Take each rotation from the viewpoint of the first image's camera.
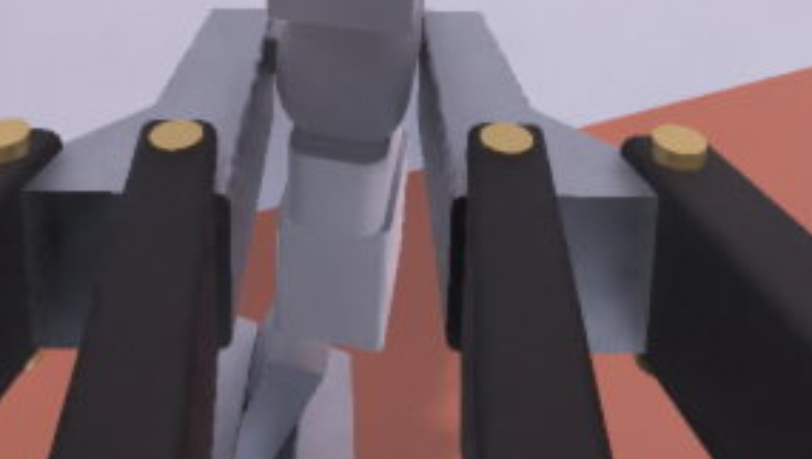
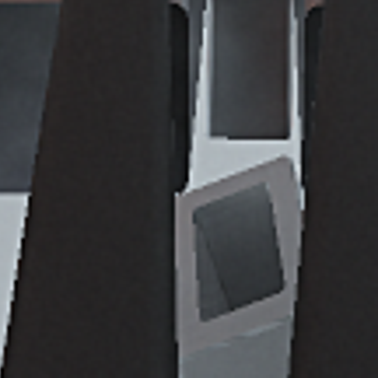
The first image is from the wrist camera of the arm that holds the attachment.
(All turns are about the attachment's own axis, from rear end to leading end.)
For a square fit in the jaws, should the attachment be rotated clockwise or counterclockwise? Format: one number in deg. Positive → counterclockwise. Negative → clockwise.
10
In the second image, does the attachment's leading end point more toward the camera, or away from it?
Toward
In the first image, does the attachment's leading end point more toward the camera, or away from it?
Away
